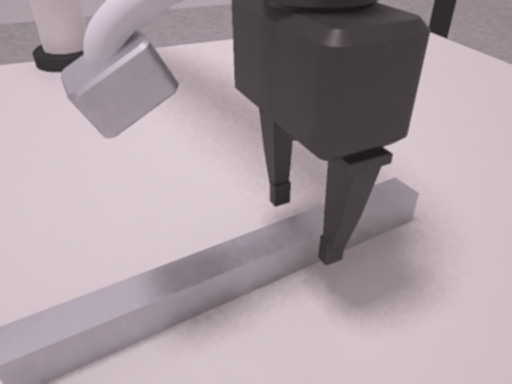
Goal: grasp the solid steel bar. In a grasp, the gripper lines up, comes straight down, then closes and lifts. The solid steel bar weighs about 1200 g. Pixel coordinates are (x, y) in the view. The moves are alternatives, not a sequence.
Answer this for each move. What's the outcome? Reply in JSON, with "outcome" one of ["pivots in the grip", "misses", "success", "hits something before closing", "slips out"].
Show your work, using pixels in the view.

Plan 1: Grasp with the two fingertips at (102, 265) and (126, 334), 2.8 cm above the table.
Way in: clear.
Between the pads: nothing. They close 0.3 cm short of it.
Answer: {"outcome": "misses"}

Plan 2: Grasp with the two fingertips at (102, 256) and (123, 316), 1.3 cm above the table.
Way in: a finger hits the solid steel bar at (109, 308).
Answer: {"outcome": "hits something before closing"}

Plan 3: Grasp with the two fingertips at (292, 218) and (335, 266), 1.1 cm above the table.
Way in: clear.
The fingers overlap it by 1.4 cm from their tips.
Width at the pads: 2.3 cm
Once gripped, the pads press on it head-on.
Weight: about 1200 g
Center of mass: (243, 264), 5.1 cm horizontally from the middle of where it's gripped
That's more twist than the pads can resist.
Answer: {"outcome": "pivots in the grip"}

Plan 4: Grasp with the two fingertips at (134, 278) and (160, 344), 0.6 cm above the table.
Way in: clear.
The fingers overlap it by 1.9 cm from their tips.
Width at the pads: 2.3 cm
Once gripped, the pads press on it head-on.
Weight: about 1200 g
Center of mass: (243, 264), 6.1 cm horizontally from the middle of where it's gripped
That's more twist than the pads can resist.
Answer: {"outcome": "pivots in the grip"}

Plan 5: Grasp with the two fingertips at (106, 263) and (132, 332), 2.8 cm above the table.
Way in: clear.
Between the pads: nothing. They close 0.3 cm short of it.
Answer: {"outcome": "misses"}
